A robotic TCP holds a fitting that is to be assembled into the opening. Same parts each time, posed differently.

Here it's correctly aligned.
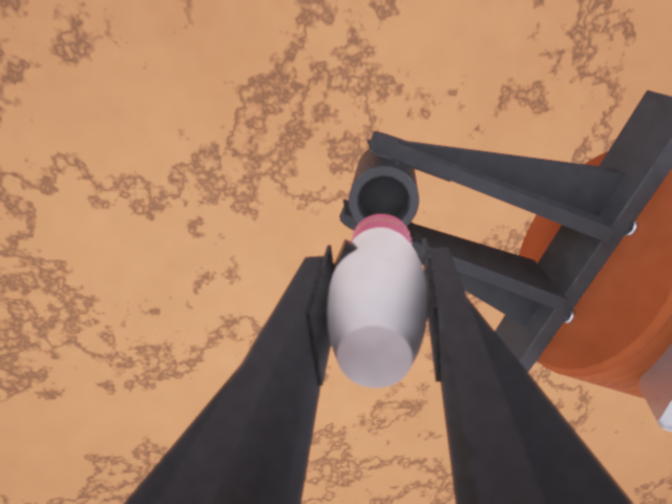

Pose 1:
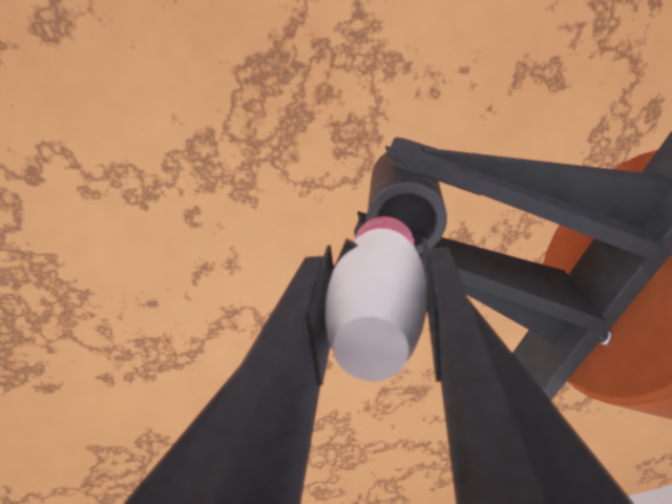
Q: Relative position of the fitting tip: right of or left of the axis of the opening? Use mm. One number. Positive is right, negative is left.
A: -5.4

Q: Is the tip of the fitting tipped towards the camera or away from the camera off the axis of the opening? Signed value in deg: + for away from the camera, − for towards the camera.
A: 7

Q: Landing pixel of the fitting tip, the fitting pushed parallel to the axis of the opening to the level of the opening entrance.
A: (384, 223)

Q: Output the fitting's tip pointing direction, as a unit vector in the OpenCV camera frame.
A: [0.12, -0.36, 0.92]

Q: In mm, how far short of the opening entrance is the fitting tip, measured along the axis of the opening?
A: 11.8 mm

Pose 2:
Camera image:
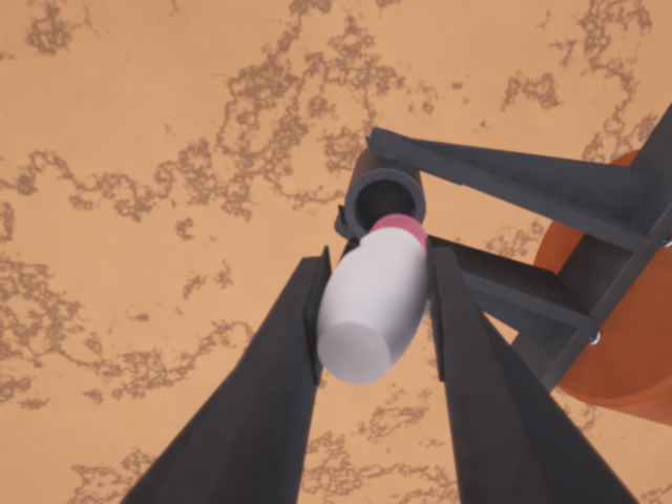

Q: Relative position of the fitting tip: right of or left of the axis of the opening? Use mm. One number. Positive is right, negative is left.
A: 3.4

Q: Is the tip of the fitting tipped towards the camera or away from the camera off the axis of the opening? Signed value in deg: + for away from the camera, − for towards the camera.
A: 1

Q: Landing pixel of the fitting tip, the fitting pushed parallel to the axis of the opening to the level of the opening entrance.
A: (398, 225)

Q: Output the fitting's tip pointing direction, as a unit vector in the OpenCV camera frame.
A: [0.25, -0.40, 0.88]

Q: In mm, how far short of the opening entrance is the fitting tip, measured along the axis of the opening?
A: 10.0 mm

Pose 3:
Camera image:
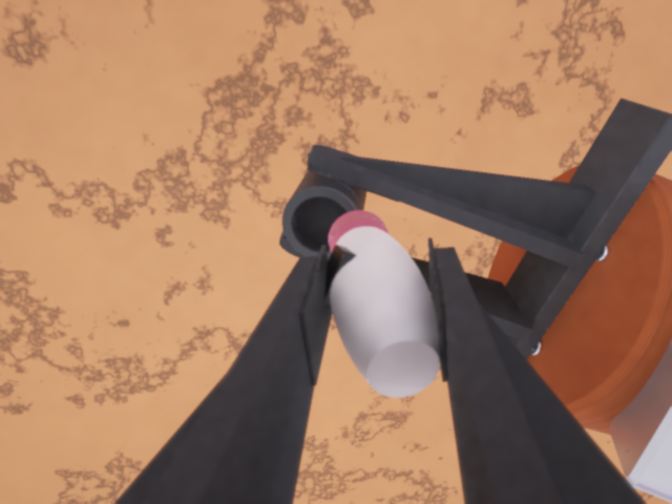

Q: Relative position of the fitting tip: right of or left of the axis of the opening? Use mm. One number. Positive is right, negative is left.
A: 9.1

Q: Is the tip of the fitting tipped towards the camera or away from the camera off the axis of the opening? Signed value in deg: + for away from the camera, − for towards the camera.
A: -1

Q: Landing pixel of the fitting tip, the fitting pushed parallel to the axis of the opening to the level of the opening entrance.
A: (360, 219)

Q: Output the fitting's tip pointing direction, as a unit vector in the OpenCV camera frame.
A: [-0.13, -0.48, 0.87]

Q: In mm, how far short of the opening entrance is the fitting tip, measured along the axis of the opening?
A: 10.7 mm

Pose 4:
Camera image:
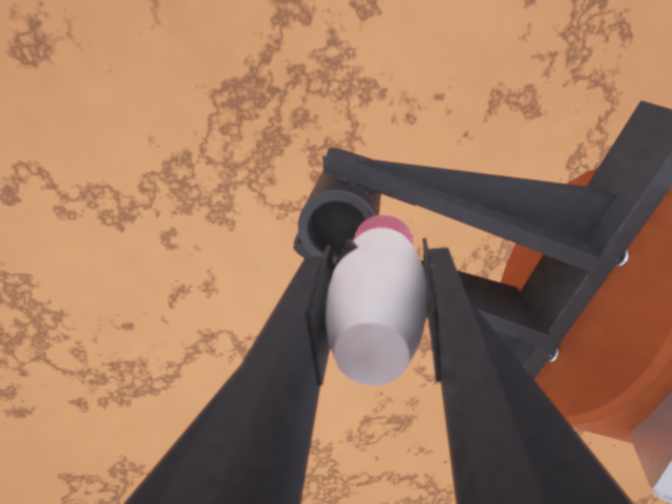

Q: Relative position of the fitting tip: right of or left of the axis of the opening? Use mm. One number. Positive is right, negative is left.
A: 11.3

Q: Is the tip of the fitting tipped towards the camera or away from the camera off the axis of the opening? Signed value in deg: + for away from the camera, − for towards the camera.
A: 1

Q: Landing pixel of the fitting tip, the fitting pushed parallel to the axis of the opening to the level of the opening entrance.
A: (384, 229)

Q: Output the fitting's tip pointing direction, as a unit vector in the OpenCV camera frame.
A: [0.12, -0.39, 0.91]

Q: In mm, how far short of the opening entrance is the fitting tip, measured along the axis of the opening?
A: 8.0 mm

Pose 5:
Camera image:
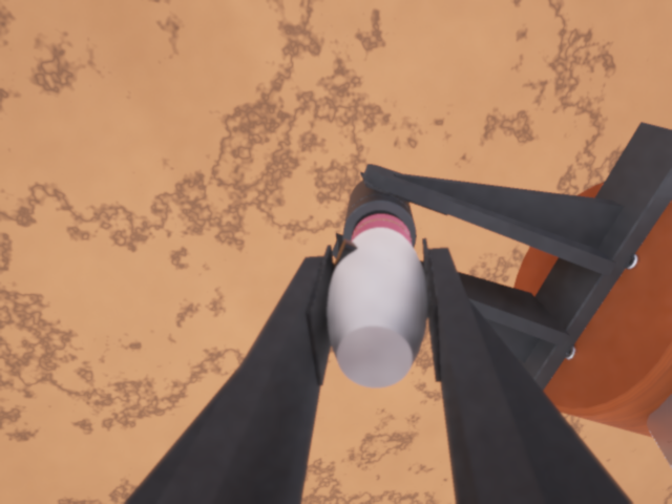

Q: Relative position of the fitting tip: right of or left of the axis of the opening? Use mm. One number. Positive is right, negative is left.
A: 0.4

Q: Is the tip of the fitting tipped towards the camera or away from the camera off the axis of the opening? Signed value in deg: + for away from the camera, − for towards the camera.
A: -3

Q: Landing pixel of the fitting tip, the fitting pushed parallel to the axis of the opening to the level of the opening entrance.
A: (380, 215)

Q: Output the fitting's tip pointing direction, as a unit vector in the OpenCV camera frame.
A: [0.10, -0.41, 0.91]

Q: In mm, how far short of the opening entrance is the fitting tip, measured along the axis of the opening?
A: 20.0 mm

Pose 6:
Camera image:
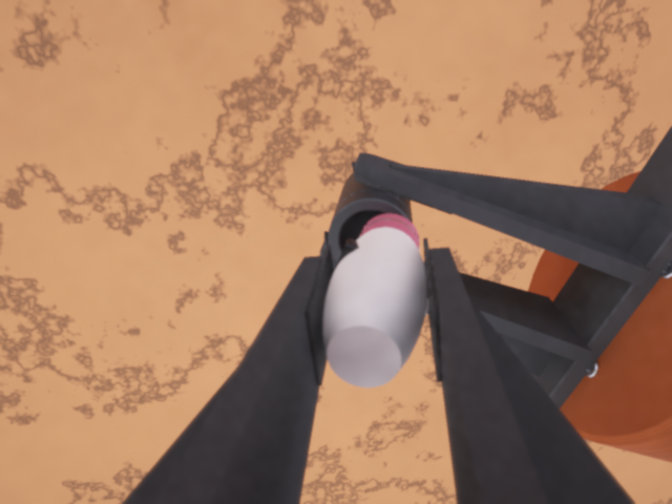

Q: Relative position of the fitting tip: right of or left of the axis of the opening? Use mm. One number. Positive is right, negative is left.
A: 4.5

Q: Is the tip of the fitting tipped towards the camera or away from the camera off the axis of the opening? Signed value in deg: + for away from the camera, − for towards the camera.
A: -1

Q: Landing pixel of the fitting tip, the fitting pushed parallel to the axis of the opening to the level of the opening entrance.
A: (390, 238)

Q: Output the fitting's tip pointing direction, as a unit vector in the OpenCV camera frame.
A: [0.18, -0.41, 0.89]

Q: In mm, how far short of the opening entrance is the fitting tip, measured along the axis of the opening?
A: 1.2 mm

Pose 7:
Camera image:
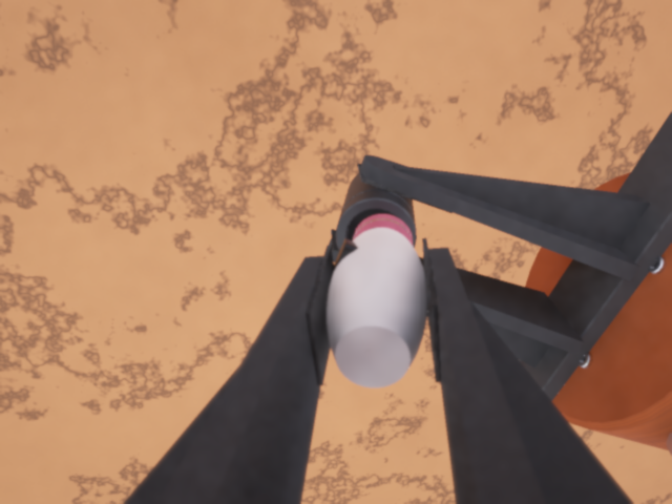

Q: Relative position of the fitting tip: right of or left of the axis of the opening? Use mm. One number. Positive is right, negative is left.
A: 1.7

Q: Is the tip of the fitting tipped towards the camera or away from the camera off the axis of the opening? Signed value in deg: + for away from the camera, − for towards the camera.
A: 0

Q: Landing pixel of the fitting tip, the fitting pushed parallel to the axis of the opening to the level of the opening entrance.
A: (383, 227)

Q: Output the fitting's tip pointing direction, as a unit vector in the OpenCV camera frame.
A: [0.11, -0.41, 0.91]

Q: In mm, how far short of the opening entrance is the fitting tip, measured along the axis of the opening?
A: 8.6 mm
